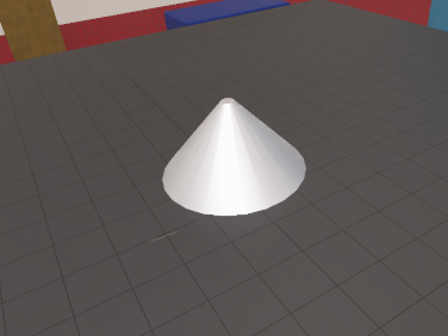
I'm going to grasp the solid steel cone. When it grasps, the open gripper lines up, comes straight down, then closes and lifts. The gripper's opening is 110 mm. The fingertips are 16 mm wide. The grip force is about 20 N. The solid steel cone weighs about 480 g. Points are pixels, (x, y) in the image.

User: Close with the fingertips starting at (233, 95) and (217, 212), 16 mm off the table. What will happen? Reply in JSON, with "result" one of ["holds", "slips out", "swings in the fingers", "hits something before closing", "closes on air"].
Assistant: {"result": "slips out"}
